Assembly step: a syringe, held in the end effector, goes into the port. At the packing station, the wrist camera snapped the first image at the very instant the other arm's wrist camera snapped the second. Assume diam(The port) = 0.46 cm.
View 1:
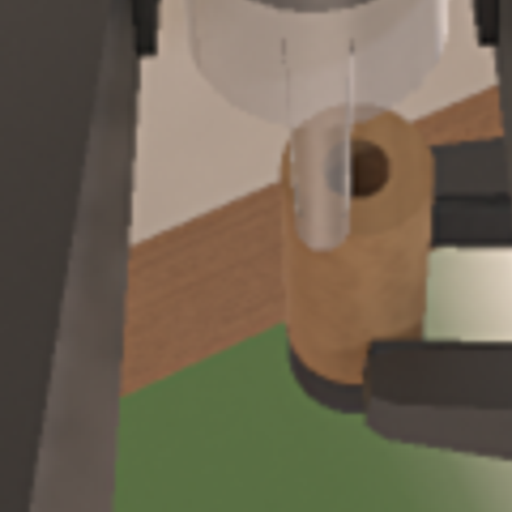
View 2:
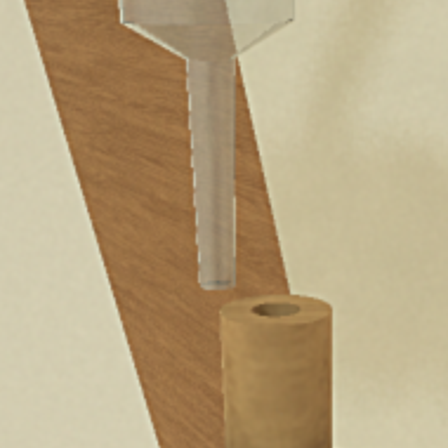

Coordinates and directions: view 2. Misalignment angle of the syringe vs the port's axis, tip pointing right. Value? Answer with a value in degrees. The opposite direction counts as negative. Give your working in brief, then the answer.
Tip at (217, 285)
20 mm back along its center line: (210, 53)
If it were straight, that would be at (207, 53)
The difference has a component of 2.4 px right
At about 11.86 px/mm, that's 2.4 / 11.86 = 0.2 mm
Its back end leans asin(0.2 / 20) = 1° that way, so its tip points left
Answer: -1
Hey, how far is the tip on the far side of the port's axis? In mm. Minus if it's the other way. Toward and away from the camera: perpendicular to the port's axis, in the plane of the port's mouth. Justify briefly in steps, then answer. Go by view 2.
View 2: tip at (217, 285), port at (275, 309)
View 1: tip at (322, 227), port at (356, 168)
Let g be the gap along the axis, d the offset away from view 2's camera, and s the offset to the right in view 2
s ≈ -5.2 mm
In view 2 it looks 2.3 mm out along the axis: 0.96 g + 0.28 d + 0.01 s = 2.3
In view 1 it looks -2.1 mm across the axis (right is positive): -1.0 d - 0.07 s = -2.1
Solving: g = 1.7 mm, d = 2.5 mm
Answer: 2.5
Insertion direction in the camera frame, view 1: [0.00, 0.68, 0.73]
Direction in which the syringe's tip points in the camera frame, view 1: [0.01, 0.69, 0.72]
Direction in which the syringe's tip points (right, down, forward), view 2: [0.01, 0.91, 0.40]
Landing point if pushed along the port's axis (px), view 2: (218, 303)
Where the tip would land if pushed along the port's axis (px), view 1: (322, 241)
